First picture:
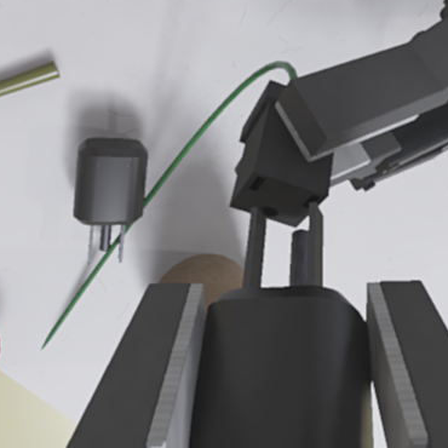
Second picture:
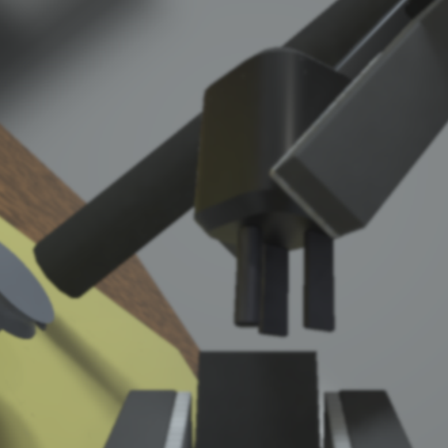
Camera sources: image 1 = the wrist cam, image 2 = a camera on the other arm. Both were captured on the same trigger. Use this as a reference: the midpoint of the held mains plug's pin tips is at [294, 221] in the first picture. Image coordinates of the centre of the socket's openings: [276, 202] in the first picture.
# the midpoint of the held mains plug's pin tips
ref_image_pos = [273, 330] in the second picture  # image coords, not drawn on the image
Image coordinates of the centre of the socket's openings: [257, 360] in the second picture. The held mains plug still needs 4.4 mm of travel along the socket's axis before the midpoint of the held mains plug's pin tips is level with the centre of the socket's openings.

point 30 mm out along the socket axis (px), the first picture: [249, 344]
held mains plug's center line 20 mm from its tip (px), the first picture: [289, 317]
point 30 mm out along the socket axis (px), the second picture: [257, 207]
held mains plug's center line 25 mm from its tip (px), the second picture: [276, 197]
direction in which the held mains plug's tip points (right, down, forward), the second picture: [-0.03, 0.92, -0.40]
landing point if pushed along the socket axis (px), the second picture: [273, 356]
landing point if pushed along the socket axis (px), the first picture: [297, 202]

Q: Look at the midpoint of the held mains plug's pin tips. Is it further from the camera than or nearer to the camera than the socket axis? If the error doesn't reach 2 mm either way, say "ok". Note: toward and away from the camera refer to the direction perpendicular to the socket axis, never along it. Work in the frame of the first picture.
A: ok

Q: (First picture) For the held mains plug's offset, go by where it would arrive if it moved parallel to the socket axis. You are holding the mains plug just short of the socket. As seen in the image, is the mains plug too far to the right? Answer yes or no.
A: Yes

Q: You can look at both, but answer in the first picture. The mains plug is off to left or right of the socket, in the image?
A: Right

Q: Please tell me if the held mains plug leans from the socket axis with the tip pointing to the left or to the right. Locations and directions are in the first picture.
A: left

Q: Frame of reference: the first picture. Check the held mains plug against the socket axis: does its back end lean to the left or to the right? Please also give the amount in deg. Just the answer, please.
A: 6 degrees right

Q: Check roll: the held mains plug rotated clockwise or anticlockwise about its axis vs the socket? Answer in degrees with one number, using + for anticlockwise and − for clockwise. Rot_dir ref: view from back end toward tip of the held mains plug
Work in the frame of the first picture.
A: +38

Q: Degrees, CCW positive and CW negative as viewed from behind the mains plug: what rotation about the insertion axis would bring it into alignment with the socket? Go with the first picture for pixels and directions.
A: -38°
